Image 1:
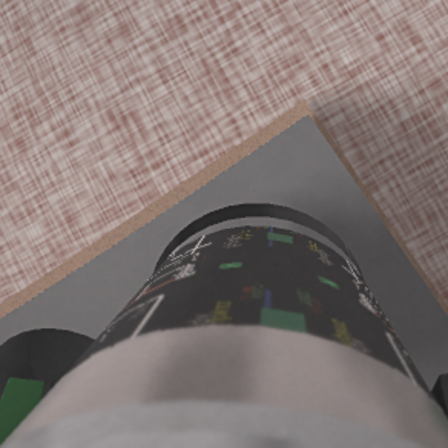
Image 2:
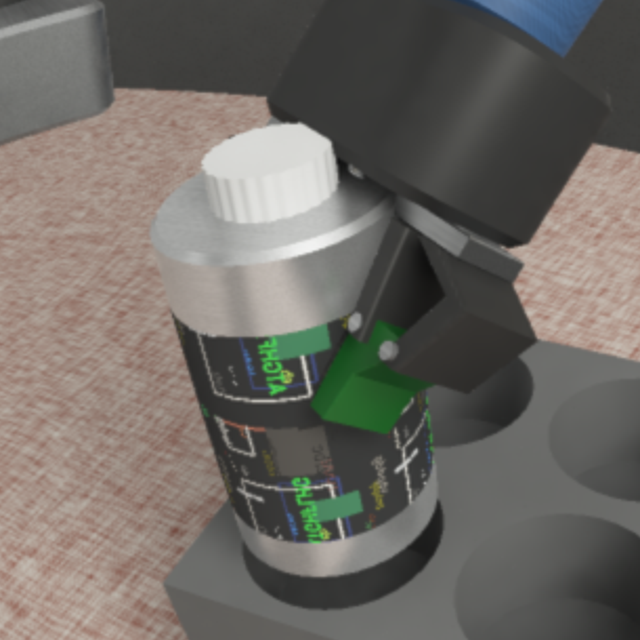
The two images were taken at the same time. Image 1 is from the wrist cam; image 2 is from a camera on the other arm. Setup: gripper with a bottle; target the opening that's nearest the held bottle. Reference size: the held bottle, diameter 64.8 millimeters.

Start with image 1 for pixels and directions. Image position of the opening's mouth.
[257, 310]
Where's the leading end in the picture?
[258, 325]
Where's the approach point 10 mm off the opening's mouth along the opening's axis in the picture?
[256, 321]
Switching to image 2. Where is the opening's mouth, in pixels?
[341, 529]
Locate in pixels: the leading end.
[338, 504]
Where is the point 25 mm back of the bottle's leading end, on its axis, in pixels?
[324, 445]
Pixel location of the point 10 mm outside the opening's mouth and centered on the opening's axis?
[336, 507]
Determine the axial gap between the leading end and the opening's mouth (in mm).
10 mm
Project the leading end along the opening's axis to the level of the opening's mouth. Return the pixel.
[343, 527]
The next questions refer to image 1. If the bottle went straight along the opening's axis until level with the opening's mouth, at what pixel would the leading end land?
[259, 313]
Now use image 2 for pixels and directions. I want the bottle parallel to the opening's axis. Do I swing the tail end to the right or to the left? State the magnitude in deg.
0°
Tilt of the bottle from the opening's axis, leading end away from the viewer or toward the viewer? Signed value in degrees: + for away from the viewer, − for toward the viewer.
0
